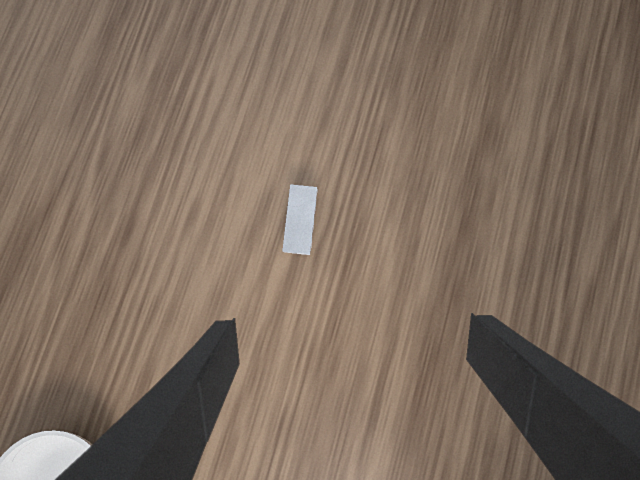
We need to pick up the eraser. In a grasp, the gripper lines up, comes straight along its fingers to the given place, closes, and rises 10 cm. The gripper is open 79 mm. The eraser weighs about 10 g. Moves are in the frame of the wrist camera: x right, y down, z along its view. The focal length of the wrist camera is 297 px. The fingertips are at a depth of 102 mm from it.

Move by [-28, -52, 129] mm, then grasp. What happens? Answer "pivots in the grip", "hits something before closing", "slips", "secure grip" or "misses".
secure grip
